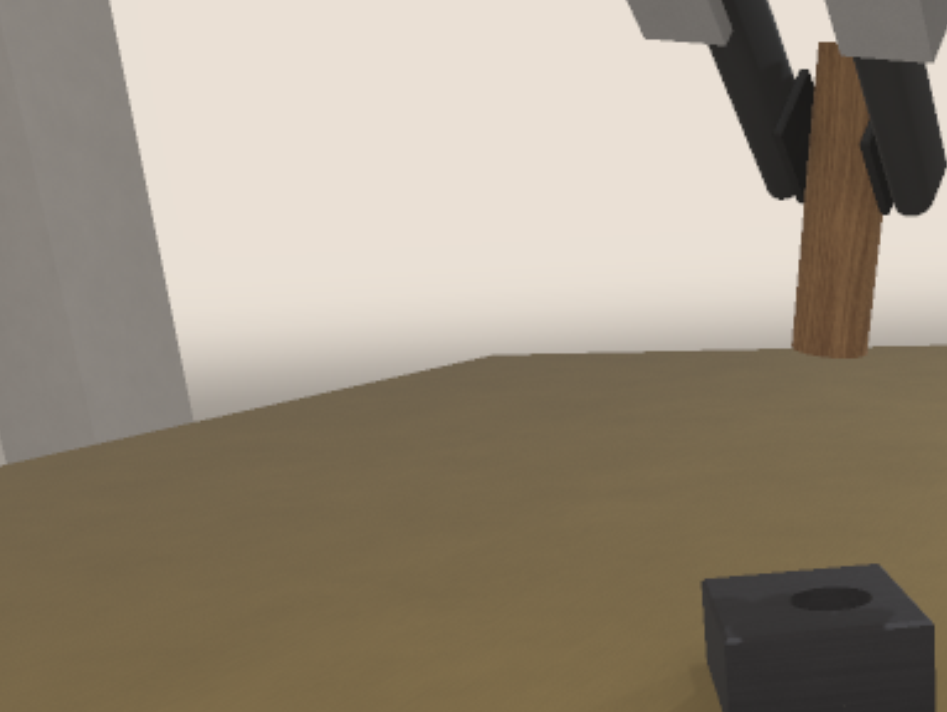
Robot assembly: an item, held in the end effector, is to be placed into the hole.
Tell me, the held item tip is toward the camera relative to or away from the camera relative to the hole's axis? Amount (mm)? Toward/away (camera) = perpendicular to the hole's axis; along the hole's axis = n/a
Can't tell exactly from this view: probably between 3 mm toward and 7 mm away. I'd look again from closer, or from another side.
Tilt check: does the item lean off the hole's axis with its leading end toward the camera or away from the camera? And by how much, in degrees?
away, 6°
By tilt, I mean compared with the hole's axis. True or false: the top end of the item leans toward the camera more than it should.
True
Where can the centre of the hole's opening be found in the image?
(830, 598)
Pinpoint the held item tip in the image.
(829, 350)
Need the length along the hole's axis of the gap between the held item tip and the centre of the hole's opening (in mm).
64 mm
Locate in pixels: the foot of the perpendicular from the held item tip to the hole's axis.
(821, 352)
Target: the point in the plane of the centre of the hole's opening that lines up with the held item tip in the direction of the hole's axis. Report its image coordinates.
(837, 593)
